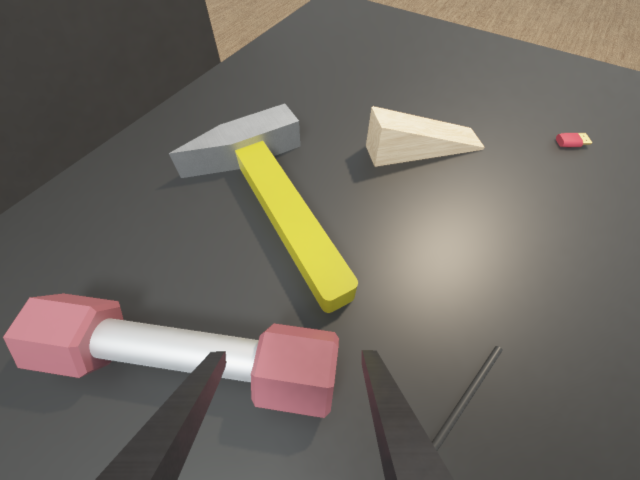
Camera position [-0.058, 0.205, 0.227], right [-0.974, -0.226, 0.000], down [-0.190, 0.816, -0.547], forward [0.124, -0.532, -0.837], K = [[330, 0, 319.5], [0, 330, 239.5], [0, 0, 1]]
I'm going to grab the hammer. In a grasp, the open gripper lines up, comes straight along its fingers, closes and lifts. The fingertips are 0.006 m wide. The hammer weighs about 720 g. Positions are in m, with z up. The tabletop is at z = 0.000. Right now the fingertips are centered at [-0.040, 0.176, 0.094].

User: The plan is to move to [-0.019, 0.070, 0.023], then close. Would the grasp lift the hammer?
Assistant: No.

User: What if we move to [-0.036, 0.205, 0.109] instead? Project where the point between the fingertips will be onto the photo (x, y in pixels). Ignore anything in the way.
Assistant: [252, 435]

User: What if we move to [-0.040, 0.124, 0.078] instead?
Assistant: [323, 263]

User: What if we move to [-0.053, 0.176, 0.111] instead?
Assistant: [324, 351]

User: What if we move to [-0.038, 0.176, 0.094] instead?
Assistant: [287, 355]
